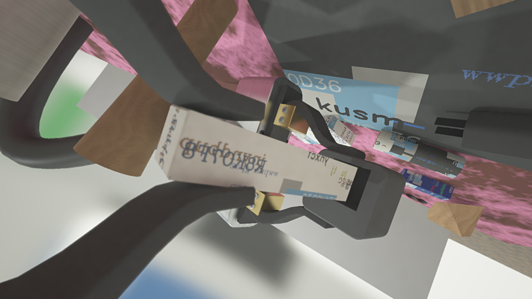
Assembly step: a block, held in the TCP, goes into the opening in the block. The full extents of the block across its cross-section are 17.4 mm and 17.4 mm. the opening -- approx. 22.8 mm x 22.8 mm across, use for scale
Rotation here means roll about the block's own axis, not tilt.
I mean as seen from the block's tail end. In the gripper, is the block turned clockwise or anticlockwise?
clockwise

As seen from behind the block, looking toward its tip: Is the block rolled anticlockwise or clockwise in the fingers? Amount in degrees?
clockwise, 10°
